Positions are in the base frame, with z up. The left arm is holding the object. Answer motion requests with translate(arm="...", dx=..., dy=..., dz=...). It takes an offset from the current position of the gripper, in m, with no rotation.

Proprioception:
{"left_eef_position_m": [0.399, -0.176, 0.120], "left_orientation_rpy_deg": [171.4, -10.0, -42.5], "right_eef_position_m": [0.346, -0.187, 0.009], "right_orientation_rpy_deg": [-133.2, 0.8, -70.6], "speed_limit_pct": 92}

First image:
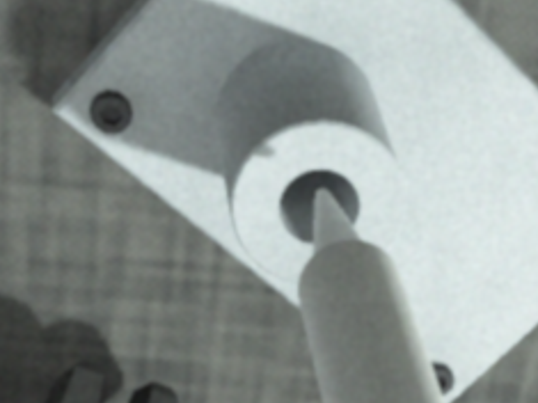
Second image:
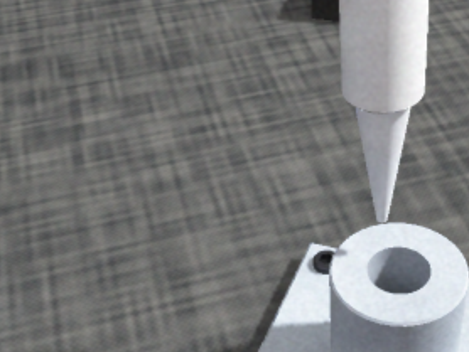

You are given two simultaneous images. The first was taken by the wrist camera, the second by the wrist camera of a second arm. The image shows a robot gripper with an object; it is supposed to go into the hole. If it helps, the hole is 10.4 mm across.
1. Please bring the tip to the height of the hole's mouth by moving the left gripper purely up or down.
translate(arm="left", dx=0.000, dy=0.000, dz=-0.007)
